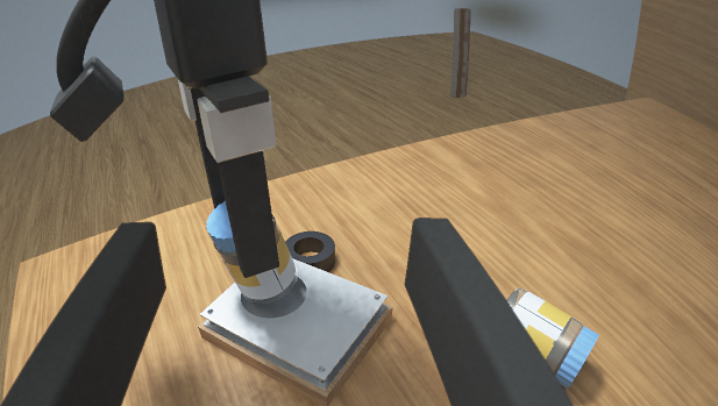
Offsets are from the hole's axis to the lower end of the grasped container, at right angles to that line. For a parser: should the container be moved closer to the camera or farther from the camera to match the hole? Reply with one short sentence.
It should be moved closer to the camera.
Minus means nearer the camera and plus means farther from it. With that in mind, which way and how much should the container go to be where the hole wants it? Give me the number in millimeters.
-7.3 mm
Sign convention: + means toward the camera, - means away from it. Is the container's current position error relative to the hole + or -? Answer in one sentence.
The error is -.
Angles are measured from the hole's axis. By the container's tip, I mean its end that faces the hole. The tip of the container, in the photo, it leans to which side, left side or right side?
right
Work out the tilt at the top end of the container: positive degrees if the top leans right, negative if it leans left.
-12°
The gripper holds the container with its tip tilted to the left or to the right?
The tip is tilted to the right.
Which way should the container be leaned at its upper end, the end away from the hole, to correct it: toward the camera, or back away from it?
Back away from it
